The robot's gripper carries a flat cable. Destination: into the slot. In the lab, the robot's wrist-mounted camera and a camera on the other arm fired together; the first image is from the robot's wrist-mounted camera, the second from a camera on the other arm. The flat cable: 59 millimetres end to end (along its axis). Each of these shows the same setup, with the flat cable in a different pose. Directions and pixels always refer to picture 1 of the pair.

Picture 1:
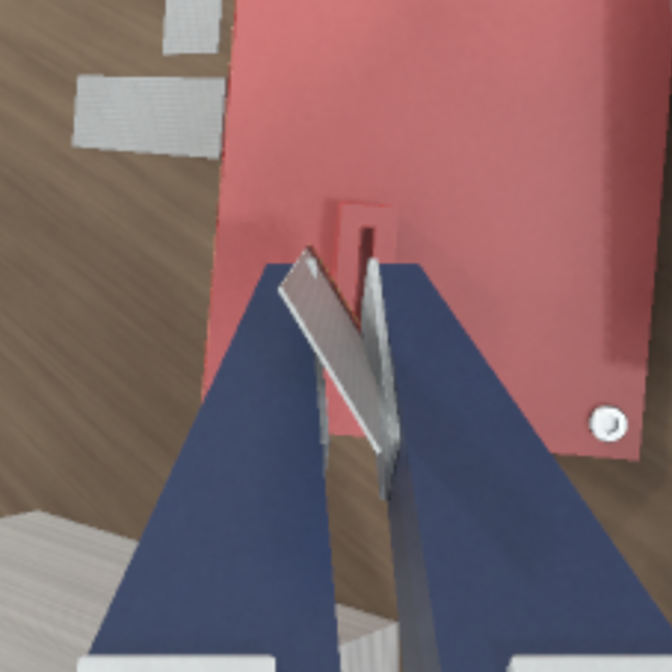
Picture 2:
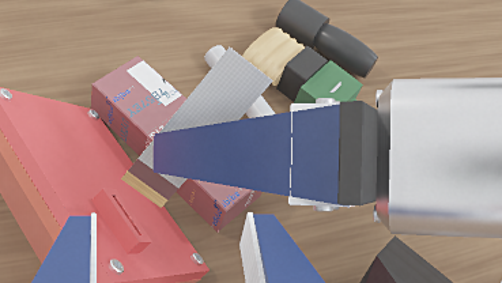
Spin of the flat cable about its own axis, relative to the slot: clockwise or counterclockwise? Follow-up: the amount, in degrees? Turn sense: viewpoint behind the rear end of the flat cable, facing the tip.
Counterclockwise, 36 degrees
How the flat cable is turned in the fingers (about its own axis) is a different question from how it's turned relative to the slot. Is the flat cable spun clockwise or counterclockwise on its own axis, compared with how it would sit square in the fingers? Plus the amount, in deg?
Counterclockwise, 31 degrees
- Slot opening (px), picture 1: [363, 289]

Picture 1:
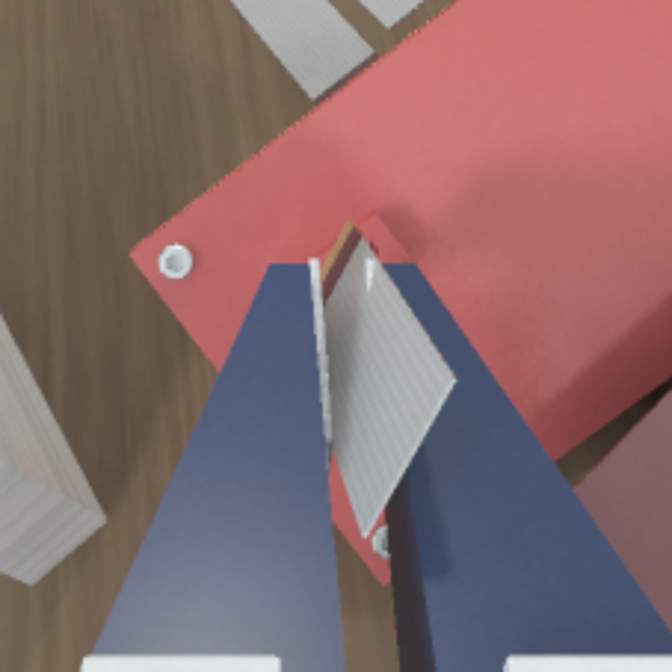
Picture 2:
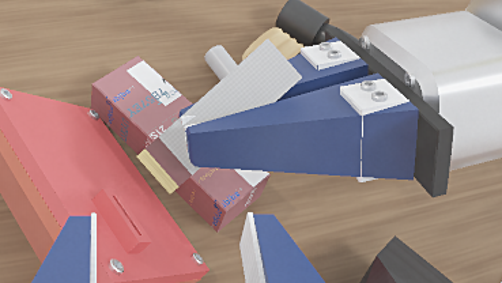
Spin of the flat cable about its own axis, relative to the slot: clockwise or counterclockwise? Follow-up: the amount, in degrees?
Counterclockwise, 25 degrees
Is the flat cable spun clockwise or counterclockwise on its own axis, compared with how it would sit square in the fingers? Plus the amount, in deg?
Clockwise, 27 degrees
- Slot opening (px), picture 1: [328, 283]

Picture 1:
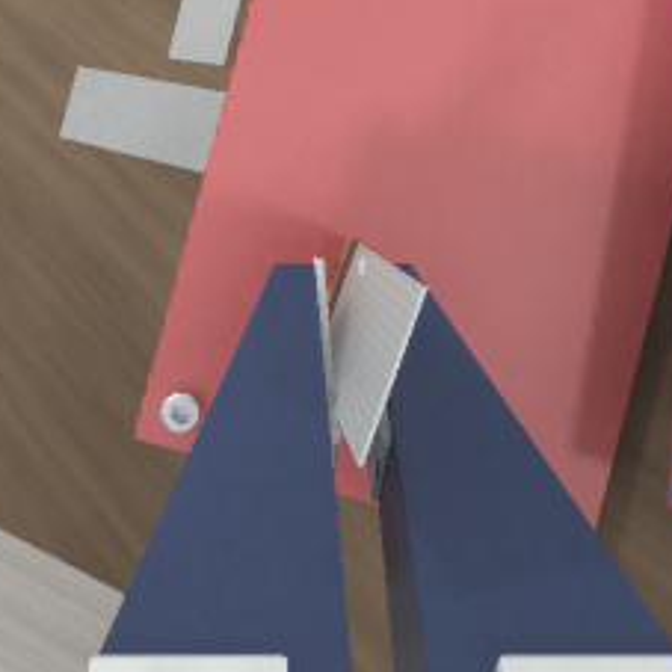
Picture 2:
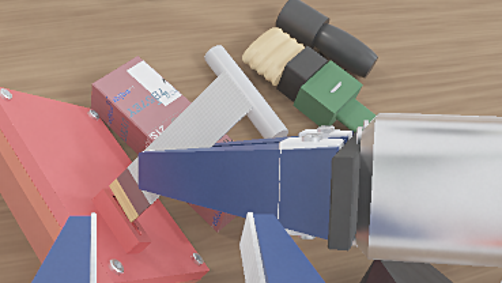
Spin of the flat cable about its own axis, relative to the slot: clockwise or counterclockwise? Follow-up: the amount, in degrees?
Clockwise, 5 degrees
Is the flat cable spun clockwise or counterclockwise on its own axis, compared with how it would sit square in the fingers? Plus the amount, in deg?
Clockwise, 20 degrees
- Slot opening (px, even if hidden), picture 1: [329, 327]

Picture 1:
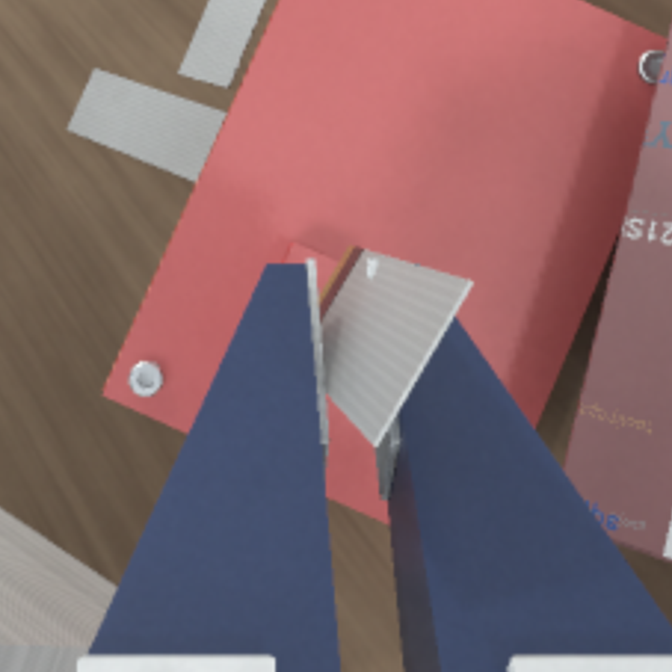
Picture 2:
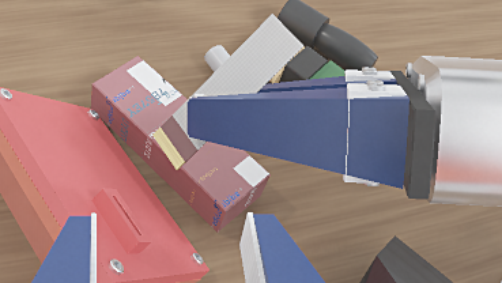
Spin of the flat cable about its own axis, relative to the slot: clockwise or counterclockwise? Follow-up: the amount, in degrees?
Clockwise, 7 degrees
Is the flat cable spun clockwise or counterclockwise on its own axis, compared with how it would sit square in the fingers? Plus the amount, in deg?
Clockwise, 31 degrees
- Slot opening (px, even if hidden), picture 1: [286, 324]

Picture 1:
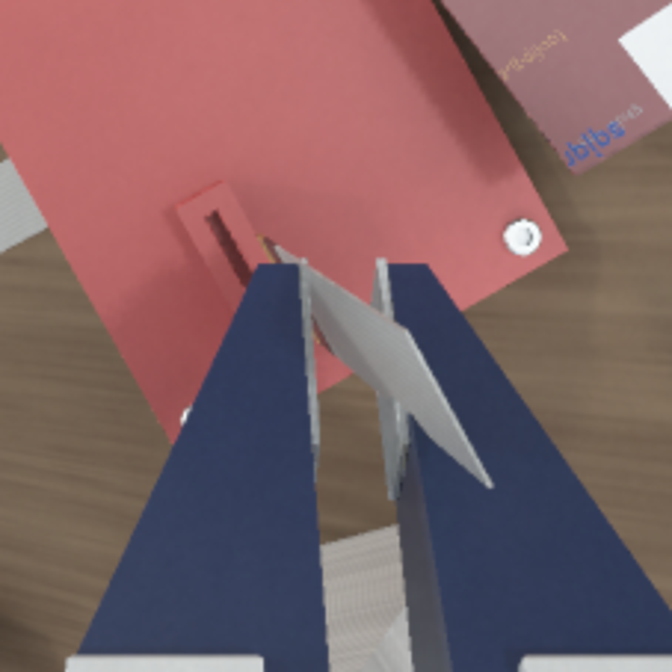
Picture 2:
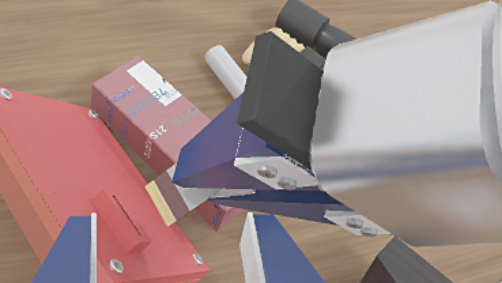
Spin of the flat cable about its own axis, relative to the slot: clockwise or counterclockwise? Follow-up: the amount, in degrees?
Counterclockwise, 1 degree
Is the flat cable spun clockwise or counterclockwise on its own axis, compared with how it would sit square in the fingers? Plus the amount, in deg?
Counterclockwise, 29 degrees
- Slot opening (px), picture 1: [242, 268]
